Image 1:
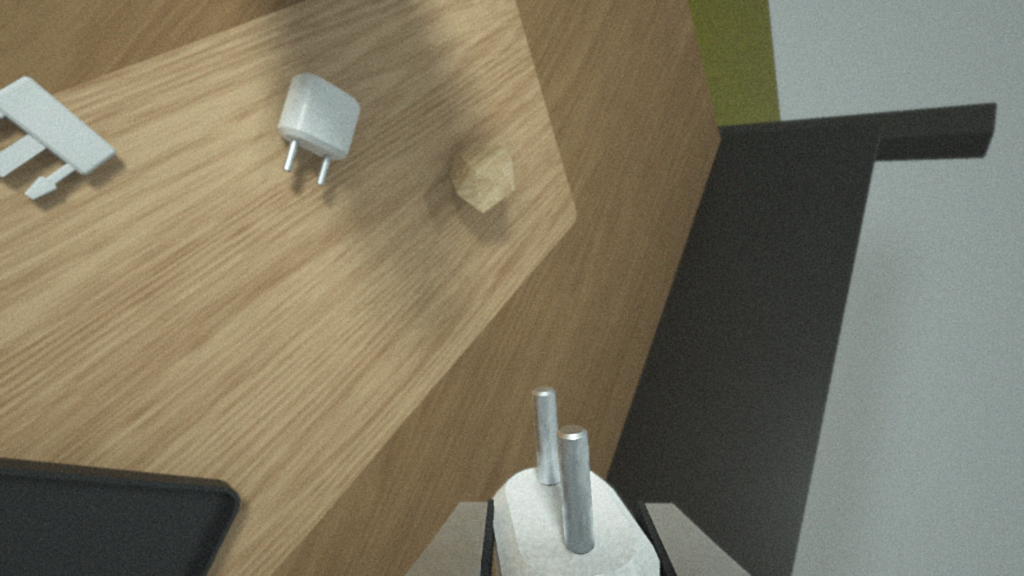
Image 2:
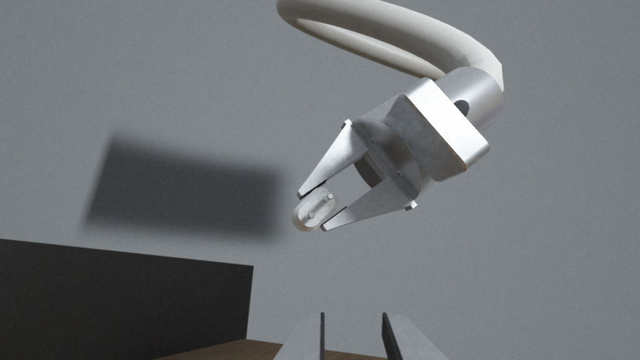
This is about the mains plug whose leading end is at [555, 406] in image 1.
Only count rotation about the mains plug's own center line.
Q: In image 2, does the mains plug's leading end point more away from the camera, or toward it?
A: Toward
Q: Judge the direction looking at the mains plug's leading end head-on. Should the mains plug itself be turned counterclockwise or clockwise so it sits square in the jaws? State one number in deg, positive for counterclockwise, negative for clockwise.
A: -9
